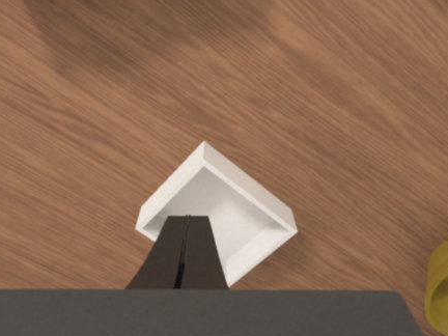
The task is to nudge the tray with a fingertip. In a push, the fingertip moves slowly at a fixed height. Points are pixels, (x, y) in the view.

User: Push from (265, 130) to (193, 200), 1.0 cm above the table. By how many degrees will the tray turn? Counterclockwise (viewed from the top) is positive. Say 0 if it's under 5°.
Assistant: 35
